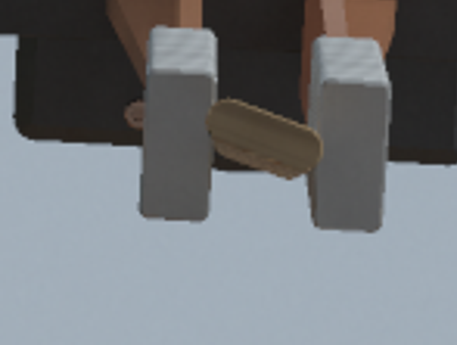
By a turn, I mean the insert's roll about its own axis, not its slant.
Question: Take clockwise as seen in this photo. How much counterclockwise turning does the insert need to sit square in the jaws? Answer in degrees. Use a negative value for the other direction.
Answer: 17
